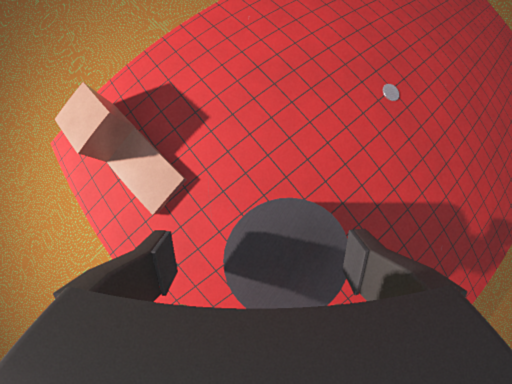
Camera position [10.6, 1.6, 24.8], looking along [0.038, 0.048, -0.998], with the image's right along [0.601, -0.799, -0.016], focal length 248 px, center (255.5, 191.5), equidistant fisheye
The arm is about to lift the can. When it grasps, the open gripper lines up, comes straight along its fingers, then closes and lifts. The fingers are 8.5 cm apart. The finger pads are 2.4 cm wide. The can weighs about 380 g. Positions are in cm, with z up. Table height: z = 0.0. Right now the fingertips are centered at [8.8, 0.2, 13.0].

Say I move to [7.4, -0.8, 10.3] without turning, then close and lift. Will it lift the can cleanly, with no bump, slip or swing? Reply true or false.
false

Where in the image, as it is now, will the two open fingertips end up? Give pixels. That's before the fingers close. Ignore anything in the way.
[190, 271] and [330, 270]
